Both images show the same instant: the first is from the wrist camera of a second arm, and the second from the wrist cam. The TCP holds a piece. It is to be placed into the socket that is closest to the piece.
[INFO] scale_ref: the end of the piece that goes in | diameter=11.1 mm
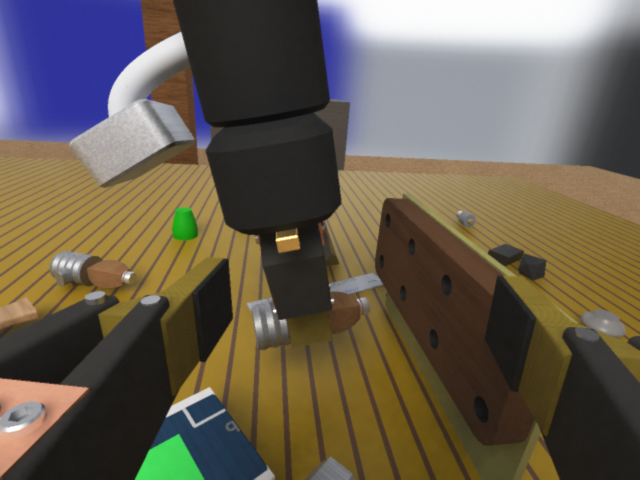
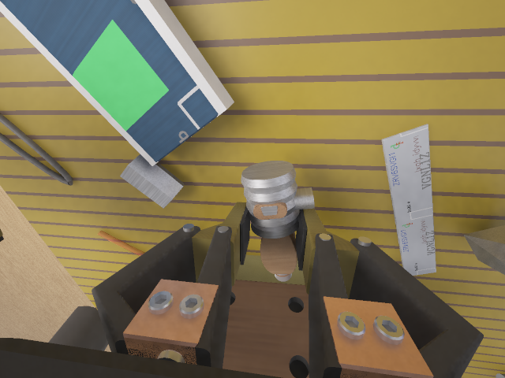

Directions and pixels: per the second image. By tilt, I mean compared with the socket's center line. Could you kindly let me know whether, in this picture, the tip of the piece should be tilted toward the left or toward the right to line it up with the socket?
The tip should be tilted toward the left.
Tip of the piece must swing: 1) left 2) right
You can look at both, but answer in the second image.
1
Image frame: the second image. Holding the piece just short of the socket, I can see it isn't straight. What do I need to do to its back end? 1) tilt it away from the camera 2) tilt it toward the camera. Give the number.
2
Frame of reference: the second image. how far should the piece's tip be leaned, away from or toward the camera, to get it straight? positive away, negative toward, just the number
+5°
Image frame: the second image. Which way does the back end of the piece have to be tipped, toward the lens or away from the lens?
Toward the lens
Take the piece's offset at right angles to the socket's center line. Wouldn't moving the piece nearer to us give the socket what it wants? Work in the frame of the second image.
Yes
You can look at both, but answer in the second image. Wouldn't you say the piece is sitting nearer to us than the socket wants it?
No
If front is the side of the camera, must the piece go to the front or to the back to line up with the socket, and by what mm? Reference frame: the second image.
To the front, 1.7 mm.
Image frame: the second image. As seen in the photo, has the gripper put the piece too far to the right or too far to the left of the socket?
It has put it too far to the left.
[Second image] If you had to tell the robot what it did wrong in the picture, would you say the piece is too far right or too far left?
I'd say it's too far left.
